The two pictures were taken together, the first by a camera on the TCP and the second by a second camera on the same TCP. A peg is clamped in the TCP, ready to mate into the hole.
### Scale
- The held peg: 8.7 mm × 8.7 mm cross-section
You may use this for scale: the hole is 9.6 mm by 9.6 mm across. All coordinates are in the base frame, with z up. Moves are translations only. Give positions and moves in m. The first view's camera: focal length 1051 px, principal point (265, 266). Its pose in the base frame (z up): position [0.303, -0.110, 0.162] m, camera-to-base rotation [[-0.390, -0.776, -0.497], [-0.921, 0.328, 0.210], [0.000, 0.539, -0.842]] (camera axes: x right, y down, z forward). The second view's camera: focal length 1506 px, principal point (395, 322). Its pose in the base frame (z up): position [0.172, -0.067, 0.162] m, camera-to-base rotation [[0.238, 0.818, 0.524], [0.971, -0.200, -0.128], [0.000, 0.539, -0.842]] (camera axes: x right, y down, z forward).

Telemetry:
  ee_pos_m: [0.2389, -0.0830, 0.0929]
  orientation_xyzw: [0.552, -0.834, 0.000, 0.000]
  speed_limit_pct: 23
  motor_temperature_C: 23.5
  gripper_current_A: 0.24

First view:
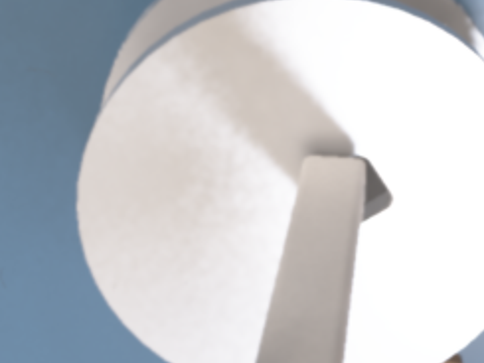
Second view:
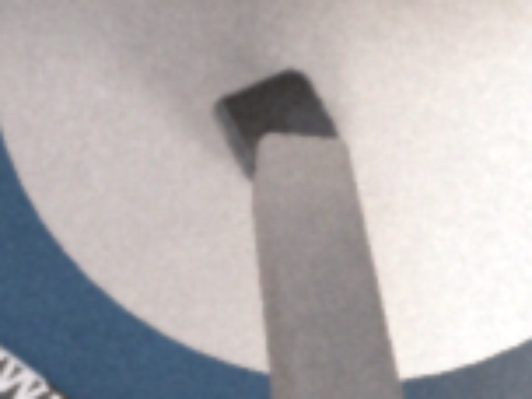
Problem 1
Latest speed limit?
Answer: 23%
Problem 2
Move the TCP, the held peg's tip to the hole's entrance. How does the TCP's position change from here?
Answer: [-0.0040, -0.0013, -0.0032]
